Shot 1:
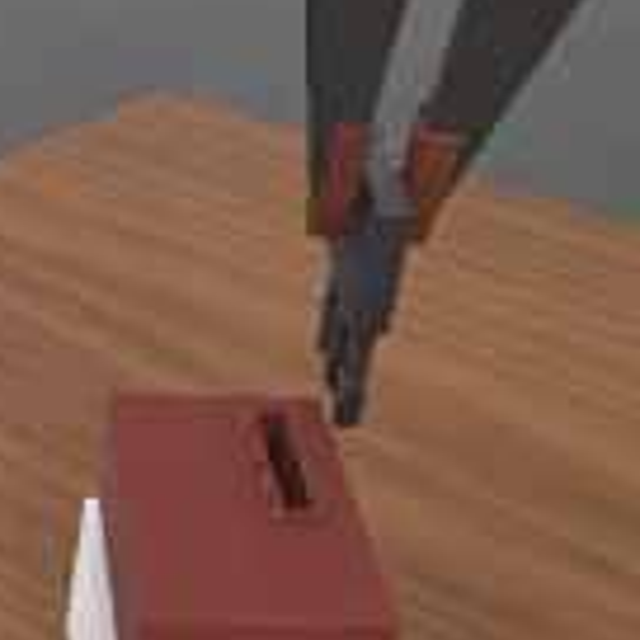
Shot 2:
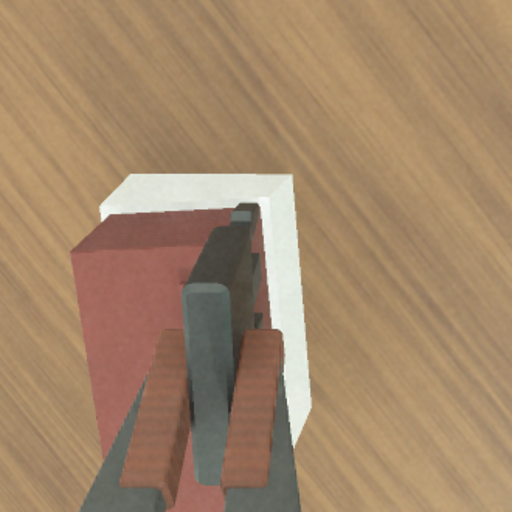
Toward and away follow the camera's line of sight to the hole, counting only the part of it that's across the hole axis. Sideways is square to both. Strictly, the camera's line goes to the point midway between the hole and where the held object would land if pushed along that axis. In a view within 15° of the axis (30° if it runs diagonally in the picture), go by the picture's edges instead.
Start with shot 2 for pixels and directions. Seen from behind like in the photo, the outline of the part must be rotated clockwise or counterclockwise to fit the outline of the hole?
counterclockwise
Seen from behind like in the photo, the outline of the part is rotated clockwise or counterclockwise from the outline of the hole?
clockwise
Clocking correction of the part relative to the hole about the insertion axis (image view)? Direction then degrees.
CCW 4 deg
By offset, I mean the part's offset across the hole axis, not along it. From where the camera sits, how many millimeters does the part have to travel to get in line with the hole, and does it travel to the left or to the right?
2 mm, to the left
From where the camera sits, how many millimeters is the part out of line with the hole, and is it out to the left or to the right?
2 mm, to the right
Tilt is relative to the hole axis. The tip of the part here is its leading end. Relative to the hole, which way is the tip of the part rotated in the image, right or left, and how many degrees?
Left, 2 degrees
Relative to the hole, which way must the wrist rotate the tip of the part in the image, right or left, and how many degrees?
Right, 2 degrees
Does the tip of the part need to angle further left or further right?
Further right
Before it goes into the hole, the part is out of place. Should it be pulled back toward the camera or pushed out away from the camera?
Pushed out
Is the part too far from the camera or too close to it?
Too close to the camera, by 27 mm.
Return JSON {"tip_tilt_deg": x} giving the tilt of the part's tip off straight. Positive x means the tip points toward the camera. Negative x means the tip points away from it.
{"tip_tilt_deg": 2}
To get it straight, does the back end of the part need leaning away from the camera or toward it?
Toward the camera
